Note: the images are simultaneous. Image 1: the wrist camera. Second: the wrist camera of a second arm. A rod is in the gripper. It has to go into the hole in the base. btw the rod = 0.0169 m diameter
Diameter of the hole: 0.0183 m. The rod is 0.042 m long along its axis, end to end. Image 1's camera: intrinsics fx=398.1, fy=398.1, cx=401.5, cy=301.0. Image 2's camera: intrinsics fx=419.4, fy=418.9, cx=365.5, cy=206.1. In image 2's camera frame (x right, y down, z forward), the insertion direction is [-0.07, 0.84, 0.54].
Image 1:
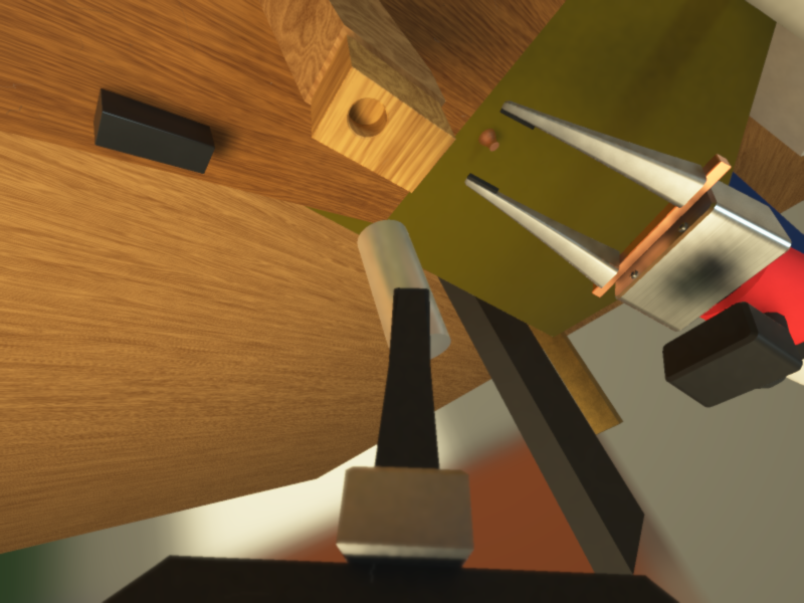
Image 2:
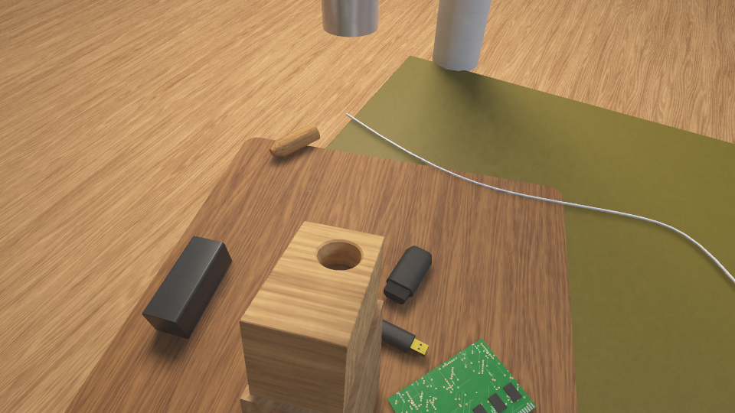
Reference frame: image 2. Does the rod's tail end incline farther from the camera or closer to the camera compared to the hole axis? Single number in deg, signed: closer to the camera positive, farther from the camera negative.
10
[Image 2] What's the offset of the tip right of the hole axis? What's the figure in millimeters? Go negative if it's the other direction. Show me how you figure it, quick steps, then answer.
Tip at [350, 26], hole at [339, 254]
Gap along the axis ≈ 86.3 mm
Pushed straight in, it lands at [341, 248]
Its miss has a component of 1.5 px right
Scale that way ≈ 2.43 px/mm
Offset = 1.5 / 2.43 = 0.6 mm
=> 0.6
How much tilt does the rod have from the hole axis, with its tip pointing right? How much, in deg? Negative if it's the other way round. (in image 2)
3
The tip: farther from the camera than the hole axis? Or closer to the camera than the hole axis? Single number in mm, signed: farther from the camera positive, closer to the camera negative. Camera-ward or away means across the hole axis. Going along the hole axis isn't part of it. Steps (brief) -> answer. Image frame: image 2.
Image 2: tip at [350, 26], hole at [339, 254]
Image 1: tip at [382, 238], hole at [367, 119]
Let g be the gap along the axis, d the offset away from image 2's camera, and s the offset to the right in image 2
s ≈ 0.6 mm
In image 2 it looks 69.0 mm out along the axis: 0.77 g + 0.64 d = 69.0
In image 1 it looks -3.0 mm across the axis (right is positive): -0.87 d + 0.48 s = -3.0
Solving: g = 86.5 mm, d = 3.8 mm
=> 3.8
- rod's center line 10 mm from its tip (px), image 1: [390, 261]
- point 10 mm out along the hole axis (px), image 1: [370, 129]
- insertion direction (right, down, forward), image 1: [-0.15, -0.76, 0.63]
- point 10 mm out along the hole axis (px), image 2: [340, 234]
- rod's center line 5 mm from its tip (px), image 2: [350, 9]
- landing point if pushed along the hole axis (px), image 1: [360, 115]
